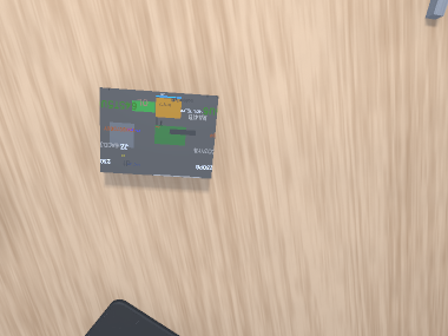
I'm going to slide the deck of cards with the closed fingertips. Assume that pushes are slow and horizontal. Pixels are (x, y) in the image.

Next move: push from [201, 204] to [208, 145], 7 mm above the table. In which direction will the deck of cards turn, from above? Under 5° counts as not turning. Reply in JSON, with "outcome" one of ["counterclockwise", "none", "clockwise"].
{"outcome": "counterclockwise"}
